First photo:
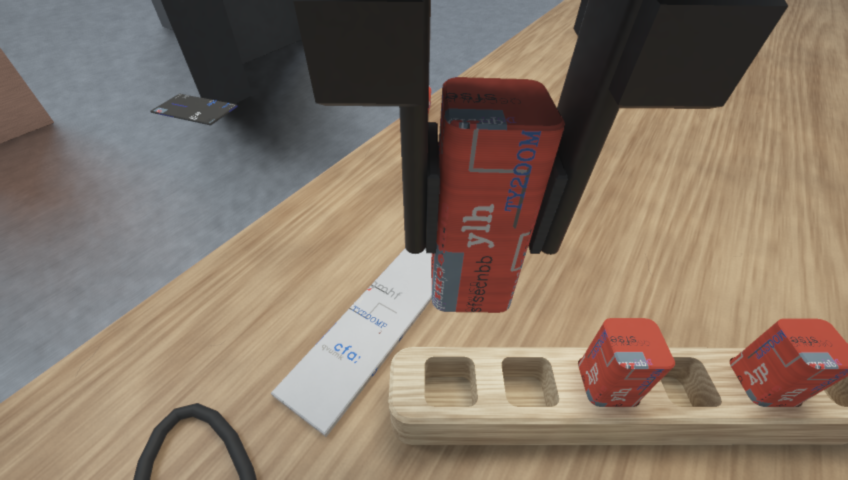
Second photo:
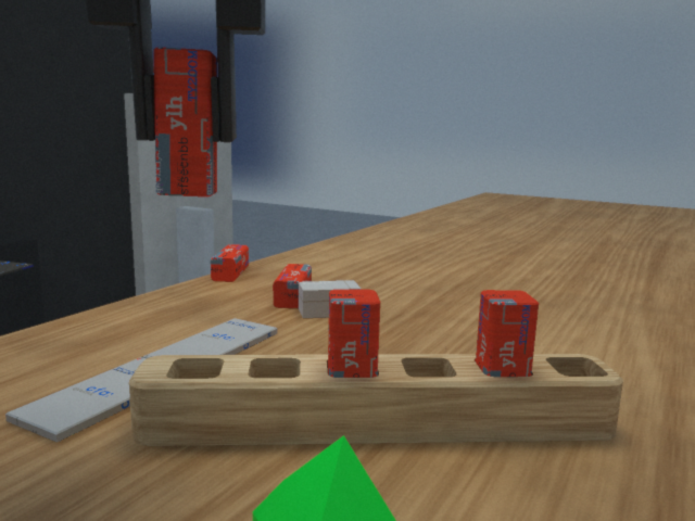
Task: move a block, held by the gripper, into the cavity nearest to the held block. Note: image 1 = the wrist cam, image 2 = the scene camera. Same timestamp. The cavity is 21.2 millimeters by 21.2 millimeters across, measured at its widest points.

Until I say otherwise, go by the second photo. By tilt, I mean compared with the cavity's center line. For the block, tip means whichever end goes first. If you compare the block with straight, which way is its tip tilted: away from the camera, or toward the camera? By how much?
Toward the camera, 2 degrees

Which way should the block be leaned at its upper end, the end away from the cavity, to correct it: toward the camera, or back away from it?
Toward the camera

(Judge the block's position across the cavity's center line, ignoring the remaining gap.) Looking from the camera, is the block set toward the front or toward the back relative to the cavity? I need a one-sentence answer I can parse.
It is set toward the front.

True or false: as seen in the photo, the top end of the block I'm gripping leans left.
False

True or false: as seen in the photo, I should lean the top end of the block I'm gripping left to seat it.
True

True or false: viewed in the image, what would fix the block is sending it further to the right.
True

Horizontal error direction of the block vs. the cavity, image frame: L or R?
L

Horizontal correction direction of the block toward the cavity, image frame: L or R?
R
